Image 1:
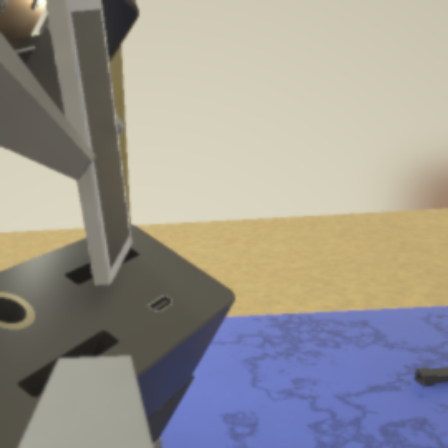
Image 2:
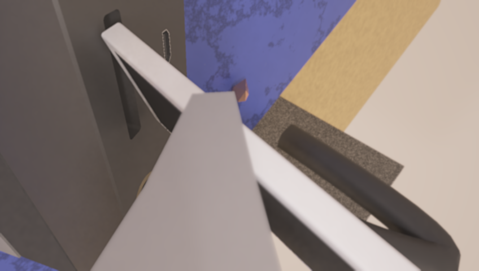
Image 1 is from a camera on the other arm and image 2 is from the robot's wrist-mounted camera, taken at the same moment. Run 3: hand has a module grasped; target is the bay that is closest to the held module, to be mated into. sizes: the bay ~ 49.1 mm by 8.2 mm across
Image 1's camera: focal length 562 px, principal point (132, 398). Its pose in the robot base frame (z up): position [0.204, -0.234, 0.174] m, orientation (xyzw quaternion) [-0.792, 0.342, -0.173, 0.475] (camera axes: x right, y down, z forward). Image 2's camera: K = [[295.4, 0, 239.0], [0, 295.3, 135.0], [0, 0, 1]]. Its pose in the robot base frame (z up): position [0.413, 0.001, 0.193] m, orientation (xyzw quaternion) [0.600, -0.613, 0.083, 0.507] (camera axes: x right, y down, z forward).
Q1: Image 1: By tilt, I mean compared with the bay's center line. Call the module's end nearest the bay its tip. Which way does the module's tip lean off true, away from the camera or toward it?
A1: Toward

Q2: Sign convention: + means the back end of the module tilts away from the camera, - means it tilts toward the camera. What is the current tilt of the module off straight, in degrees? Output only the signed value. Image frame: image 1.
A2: +6

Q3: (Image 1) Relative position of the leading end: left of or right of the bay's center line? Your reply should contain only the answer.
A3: Right

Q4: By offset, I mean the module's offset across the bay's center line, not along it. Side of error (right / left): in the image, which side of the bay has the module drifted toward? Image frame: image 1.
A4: Right

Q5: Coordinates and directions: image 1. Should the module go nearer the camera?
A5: No

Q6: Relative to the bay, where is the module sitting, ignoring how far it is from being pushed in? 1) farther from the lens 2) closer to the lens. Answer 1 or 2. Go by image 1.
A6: 2

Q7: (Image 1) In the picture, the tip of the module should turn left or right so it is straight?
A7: left

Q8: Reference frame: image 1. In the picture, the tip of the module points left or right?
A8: right

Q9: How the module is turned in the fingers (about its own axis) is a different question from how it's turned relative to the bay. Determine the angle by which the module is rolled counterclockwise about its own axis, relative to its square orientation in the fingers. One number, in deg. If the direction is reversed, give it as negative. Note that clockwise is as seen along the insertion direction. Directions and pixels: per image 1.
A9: 0

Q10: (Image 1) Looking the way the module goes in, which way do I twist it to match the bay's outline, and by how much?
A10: Clockwise, 23°
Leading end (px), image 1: (114, 263)
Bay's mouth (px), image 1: (104, 264)
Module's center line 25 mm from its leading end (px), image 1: (106, 204)
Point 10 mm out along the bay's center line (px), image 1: (111, 244)
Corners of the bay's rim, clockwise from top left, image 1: (62, 274), (127, 245), (141, 254), (77, 285)
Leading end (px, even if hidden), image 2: (141, 79)
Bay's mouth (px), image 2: (125, 83)
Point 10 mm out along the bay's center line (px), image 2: (151, 89)
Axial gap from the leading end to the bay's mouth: 3.5 mm
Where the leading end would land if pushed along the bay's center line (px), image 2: (132, 77)
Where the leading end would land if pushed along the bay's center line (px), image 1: (112, 269)

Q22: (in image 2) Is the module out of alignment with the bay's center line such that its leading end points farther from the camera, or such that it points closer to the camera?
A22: Farther

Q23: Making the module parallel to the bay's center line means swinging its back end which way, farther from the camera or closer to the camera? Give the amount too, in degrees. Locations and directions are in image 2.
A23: 19° farther
